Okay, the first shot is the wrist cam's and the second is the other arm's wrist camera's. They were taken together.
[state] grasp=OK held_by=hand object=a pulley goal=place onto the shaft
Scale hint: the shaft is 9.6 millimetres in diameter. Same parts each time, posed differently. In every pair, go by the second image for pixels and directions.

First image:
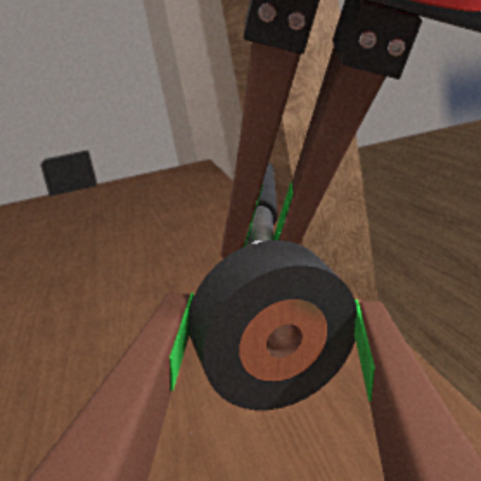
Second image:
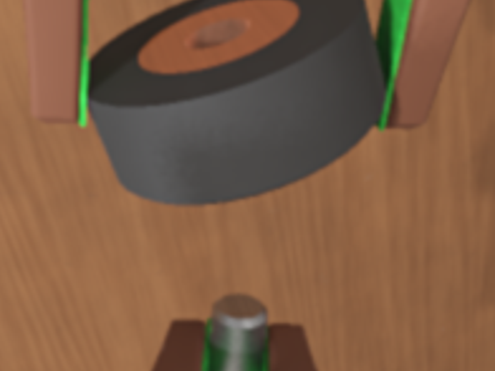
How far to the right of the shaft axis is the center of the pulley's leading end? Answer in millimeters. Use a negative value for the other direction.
-1

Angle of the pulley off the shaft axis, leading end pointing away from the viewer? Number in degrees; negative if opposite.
4

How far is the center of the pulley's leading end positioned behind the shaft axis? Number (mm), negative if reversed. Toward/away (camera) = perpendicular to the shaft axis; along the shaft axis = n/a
1
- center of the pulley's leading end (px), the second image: (247, 128)
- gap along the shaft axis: 32 mm

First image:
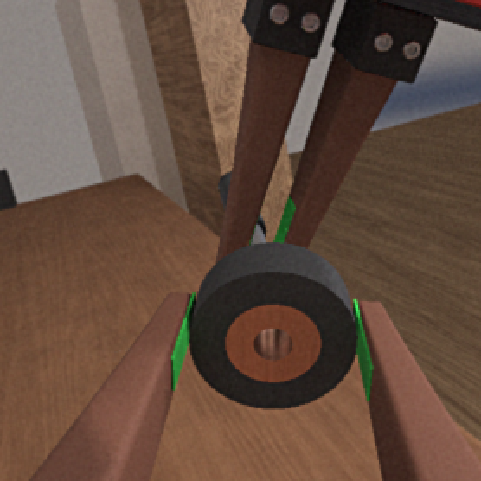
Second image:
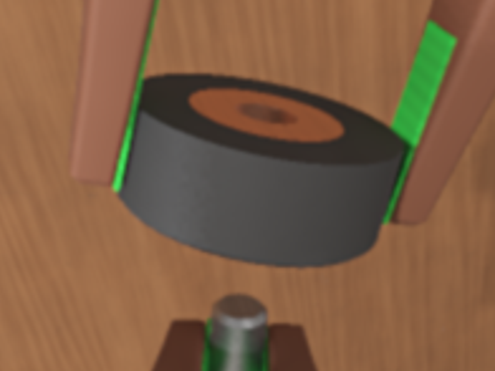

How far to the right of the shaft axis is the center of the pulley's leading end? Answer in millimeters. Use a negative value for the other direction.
0

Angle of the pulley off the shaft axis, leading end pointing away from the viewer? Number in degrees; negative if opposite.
-7

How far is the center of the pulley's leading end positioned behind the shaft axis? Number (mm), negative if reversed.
1
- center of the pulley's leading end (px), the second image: (246, 206)
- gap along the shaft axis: 18 mm
